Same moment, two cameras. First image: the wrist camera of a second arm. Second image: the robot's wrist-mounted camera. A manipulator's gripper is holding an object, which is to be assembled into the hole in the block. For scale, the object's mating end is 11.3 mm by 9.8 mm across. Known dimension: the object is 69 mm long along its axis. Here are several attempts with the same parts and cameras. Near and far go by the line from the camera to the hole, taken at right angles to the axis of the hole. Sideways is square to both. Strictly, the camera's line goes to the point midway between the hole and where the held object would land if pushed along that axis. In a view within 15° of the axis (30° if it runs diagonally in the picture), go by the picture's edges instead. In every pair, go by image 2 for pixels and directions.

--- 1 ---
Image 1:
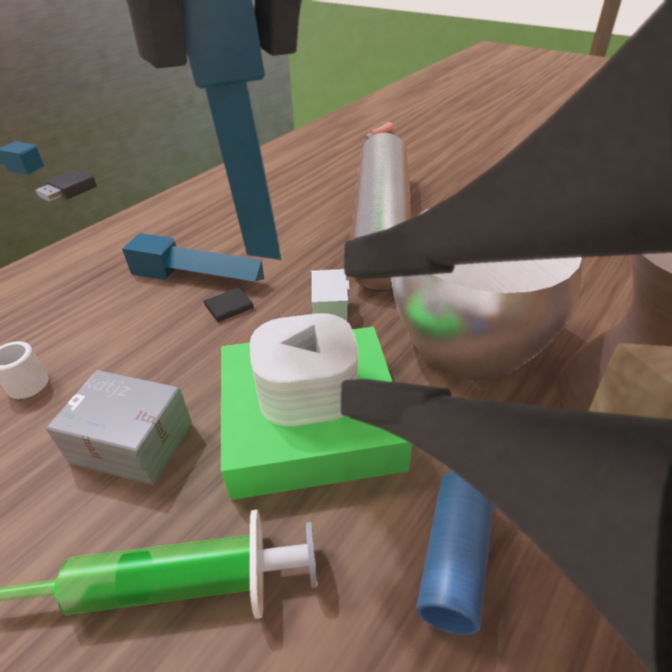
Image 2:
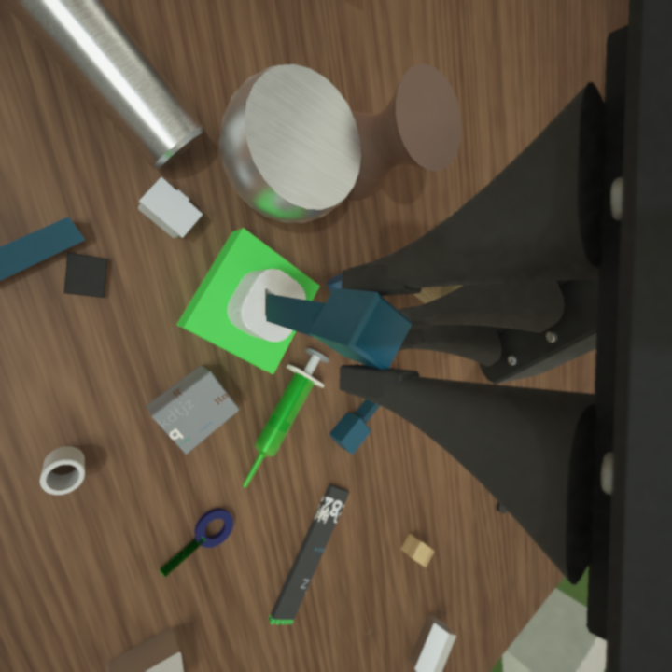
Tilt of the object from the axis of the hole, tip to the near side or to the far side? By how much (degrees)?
2 degrees to the far side
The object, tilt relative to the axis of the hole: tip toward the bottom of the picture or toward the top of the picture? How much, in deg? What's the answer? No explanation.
3 degrees up
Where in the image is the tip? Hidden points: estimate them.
(274, 307)
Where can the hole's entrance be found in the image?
(272, 302)

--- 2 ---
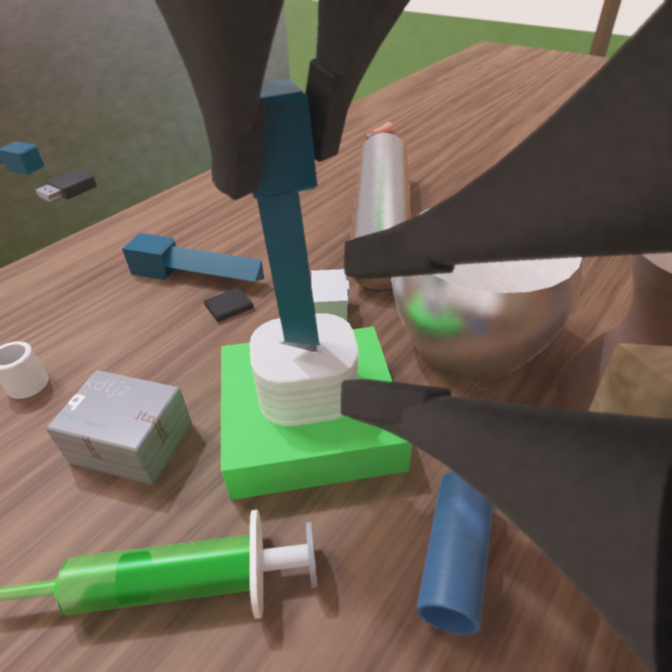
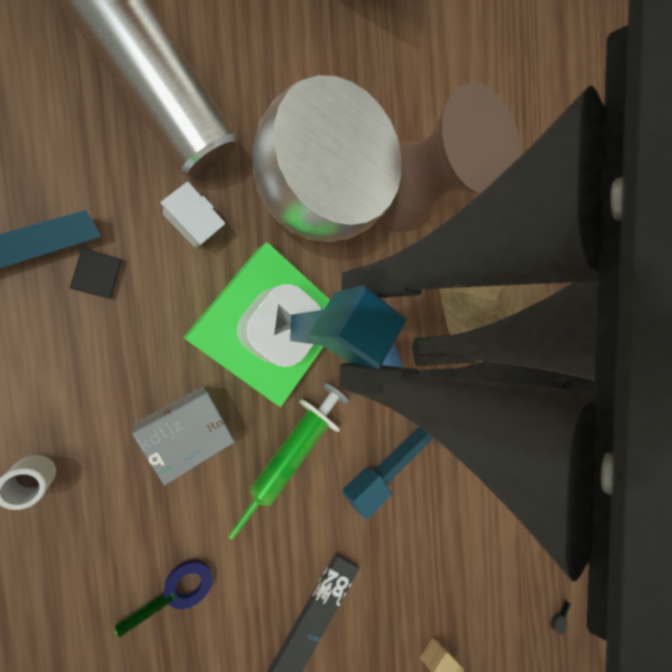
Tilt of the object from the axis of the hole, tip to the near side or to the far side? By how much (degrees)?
5 degrees to the far side
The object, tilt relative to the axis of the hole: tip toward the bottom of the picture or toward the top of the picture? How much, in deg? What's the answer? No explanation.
0 degrees
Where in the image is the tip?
(297, 328)
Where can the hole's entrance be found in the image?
(285, 321)

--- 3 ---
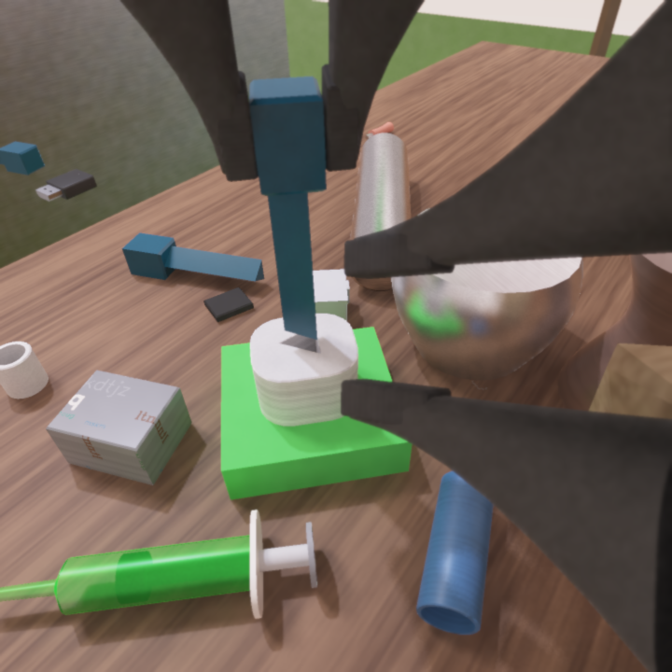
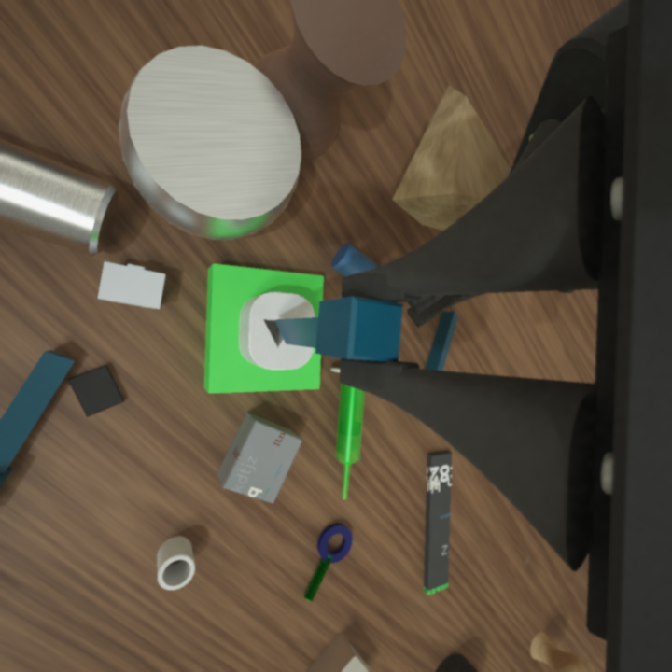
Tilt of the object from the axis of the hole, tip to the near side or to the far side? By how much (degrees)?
0 degrees
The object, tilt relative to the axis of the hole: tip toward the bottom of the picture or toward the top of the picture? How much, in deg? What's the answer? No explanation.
0 degrees
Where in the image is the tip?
(287, 328)
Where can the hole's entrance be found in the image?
(278, 329)

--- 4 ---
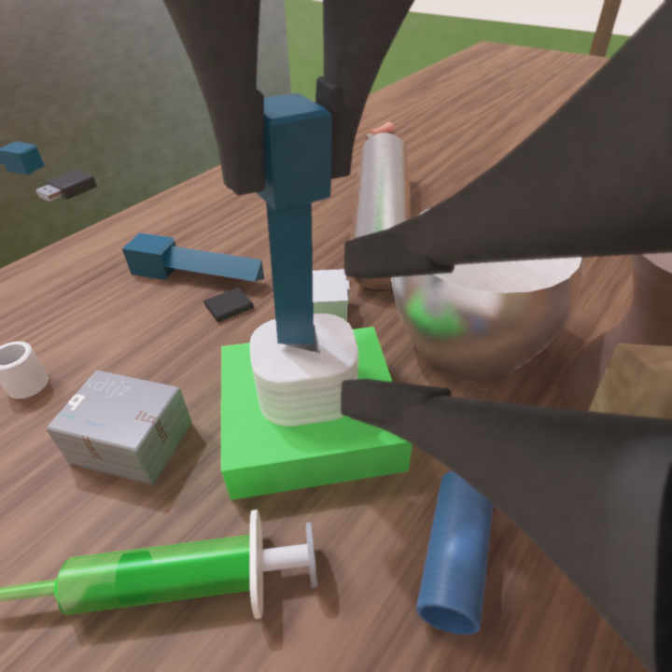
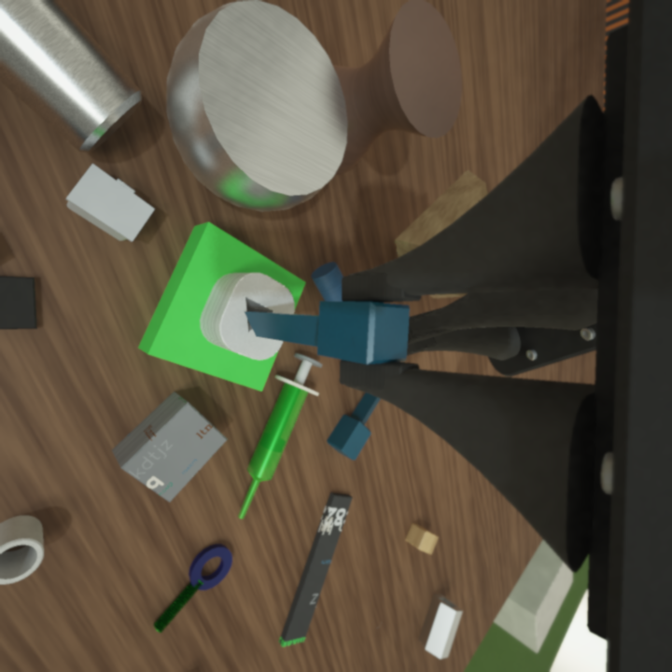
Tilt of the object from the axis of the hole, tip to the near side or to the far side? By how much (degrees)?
0 degrees
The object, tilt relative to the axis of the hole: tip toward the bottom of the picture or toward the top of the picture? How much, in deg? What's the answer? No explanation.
2 degrees down
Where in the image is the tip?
(256, 320)
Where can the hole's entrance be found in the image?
(256, 313)

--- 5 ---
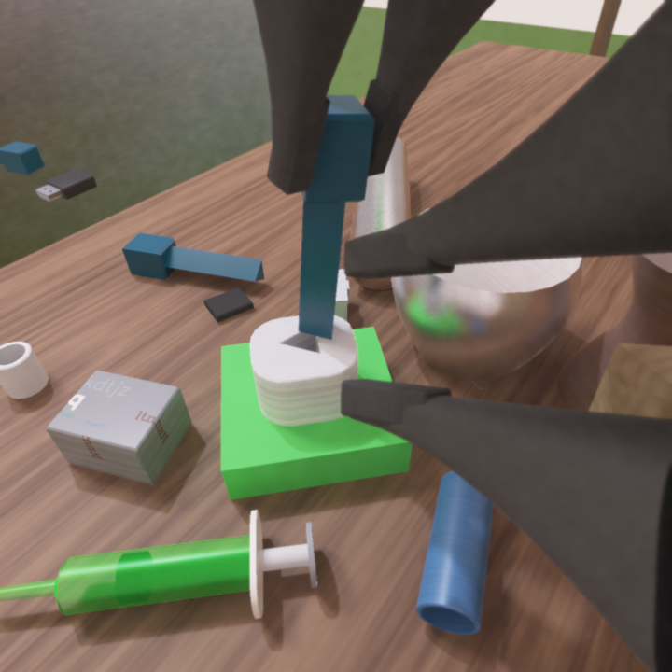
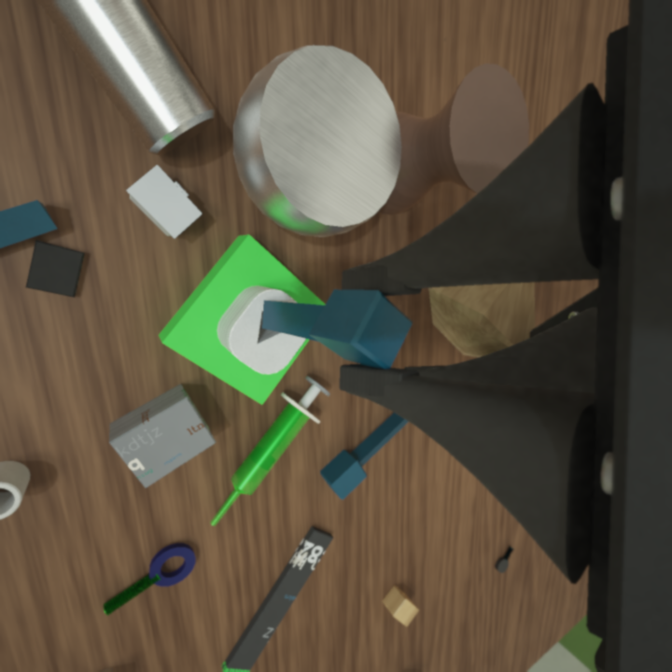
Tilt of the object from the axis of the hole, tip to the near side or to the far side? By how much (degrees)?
2 degrees to the near side
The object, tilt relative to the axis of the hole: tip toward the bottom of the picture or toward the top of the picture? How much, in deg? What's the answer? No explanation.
6 degrees down
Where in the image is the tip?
(270, 314)
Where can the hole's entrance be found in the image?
(269, 328)
